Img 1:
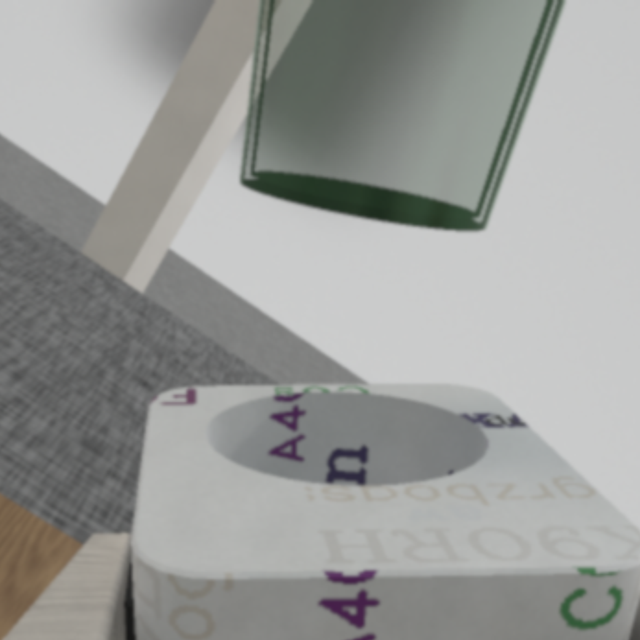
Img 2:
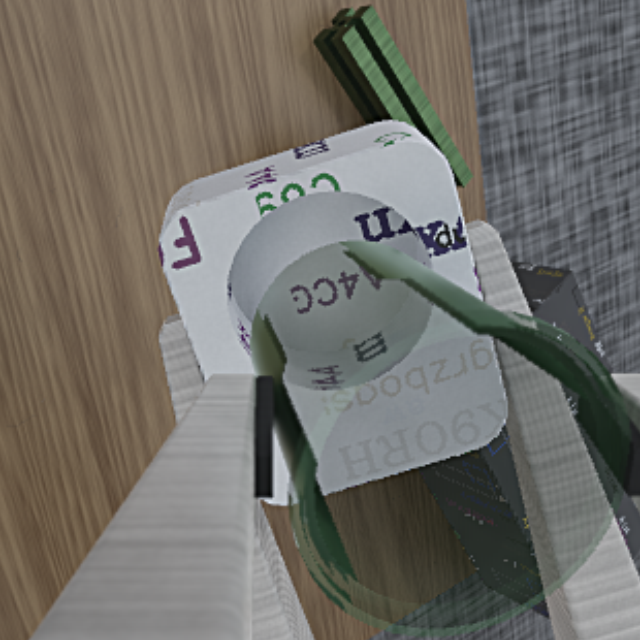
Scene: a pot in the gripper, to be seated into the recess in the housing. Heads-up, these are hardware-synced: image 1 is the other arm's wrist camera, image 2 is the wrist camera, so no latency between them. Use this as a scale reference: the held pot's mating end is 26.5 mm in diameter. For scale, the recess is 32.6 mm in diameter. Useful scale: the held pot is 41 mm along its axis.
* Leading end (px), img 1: (361, 203)
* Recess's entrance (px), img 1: (344, 432)
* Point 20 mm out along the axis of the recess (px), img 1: (356, 254)
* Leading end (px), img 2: (349, 338)
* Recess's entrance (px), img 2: (331, 294)
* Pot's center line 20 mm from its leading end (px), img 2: (397, 398)
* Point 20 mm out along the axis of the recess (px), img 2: (345, 341)
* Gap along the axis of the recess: 24.9 mm
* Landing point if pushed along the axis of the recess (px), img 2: (331, 281)
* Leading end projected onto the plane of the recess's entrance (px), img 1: (346, 426)
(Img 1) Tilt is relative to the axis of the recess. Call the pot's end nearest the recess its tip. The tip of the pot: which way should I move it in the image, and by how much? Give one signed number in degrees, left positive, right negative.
-9°
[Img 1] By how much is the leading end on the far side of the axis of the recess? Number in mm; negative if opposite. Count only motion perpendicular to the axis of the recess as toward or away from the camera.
2.2
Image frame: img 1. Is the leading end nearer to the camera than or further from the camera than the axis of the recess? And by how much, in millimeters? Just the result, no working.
Further, 2.2 mm
